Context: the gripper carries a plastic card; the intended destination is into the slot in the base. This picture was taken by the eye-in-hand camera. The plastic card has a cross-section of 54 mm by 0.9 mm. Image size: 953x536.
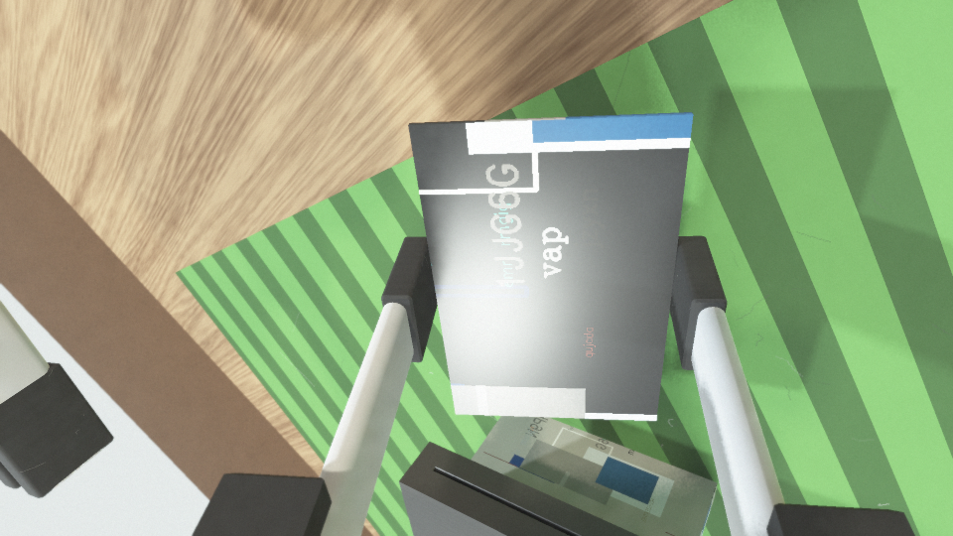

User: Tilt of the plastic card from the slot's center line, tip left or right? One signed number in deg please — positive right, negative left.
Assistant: 0

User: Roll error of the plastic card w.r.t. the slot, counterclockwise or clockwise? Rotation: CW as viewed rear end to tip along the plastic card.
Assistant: Counterclockwise

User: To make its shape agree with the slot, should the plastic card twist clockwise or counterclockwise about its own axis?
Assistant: Clockwise

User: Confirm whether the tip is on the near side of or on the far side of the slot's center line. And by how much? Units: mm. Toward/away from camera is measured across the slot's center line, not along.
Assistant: 3.8 mm to the far side

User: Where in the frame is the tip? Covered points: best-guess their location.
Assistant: (553, 416)

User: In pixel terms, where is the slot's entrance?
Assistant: (508, 503)

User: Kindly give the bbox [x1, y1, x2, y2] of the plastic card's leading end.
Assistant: [460, 412, 650, 421]

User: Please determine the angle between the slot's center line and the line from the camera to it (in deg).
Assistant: 33

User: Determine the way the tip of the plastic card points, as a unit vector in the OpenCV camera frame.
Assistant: [0.09, 0.80, 0.59]

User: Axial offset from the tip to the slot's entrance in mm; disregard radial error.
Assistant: 34.1 mm
